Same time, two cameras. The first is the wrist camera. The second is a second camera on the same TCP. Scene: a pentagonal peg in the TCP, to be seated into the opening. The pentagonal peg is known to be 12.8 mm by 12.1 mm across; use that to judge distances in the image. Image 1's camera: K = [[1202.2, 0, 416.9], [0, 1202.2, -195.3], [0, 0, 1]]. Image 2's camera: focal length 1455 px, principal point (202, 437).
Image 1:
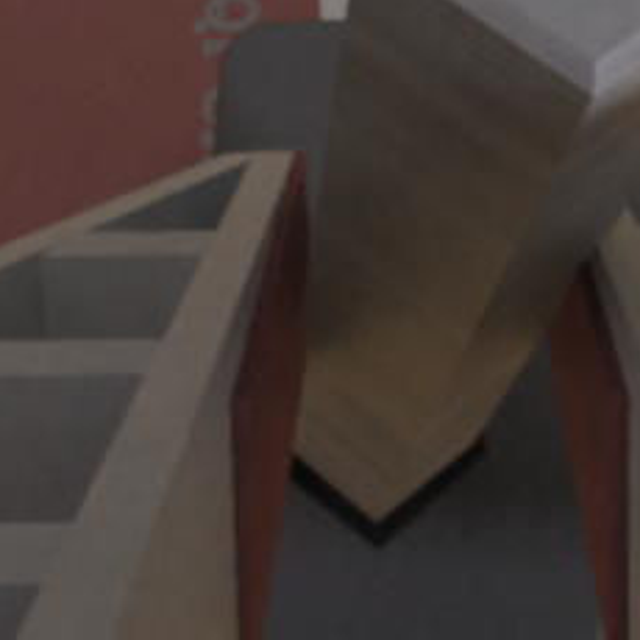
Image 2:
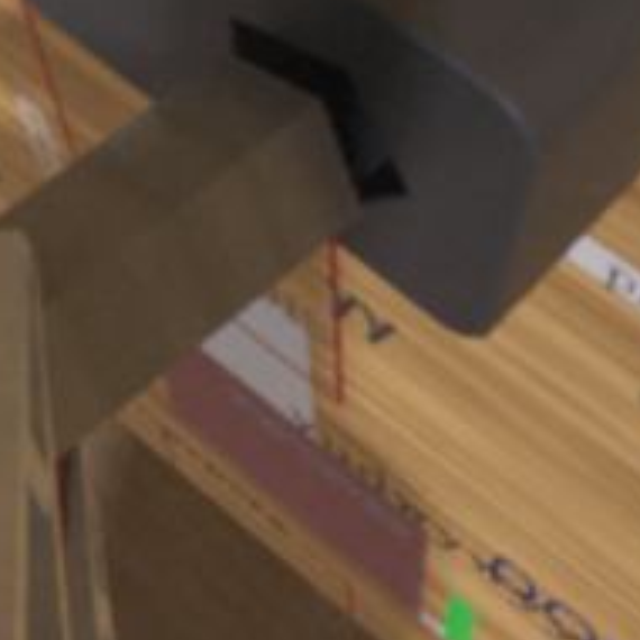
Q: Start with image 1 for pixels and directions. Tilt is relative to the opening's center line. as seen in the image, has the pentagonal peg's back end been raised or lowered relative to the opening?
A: it's been raised.
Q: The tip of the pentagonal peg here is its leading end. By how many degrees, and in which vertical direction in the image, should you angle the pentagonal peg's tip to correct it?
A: 3° up
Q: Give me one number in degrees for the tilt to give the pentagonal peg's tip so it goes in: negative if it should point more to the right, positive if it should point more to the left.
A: -8°
